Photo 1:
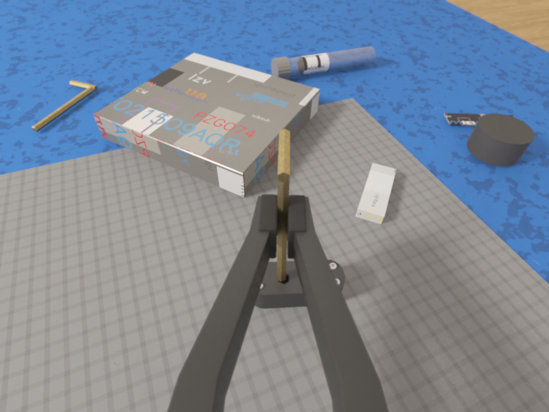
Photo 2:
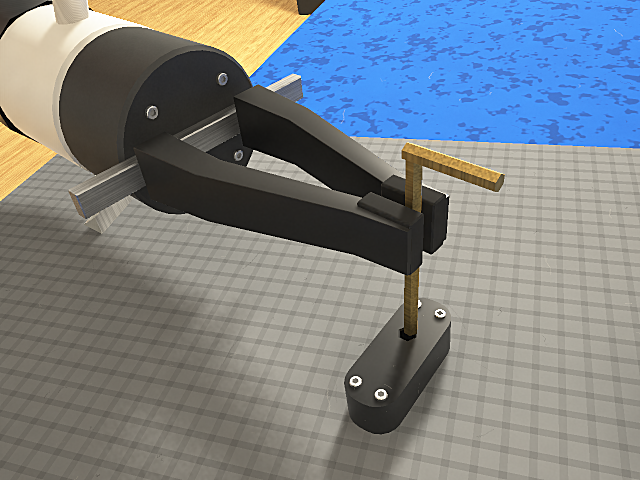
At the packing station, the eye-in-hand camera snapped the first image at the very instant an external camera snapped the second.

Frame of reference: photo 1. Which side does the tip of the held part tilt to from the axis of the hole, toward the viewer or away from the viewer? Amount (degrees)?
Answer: 2° toward

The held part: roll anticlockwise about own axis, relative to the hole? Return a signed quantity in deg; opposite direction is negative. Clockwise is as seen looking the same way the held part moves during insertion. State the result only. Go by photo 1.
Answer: -5

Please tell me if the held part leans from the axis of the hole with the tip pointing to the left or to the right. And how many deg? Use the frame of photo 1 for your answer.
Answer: 1° right
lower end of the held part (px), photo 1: [281, 277]
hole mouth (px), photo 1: [284, 278]
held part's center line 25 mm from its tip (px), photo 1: [282, 249]
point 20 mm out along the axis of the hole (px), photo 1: [285, 257]
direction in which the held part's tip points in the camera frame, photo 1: [-0.01, 0.69, 0.72]
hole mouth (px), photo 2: [407, 333]
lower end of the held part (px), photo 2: [410, 330]
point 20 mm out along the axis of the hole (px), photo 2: [406, 293]
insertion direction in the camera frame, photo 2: [0.12, 0.76, 0.63]
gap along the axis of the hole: 0 mm
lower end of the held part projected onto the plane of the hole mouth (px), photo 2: [410, 331]
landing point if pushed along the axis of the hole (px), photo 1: [281, 277]

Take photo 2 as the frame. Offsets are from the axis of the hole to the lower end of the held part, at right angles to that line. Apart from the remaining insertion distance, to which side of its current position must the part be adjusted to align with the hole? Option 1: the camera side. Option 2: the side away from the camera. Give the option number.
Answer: 1
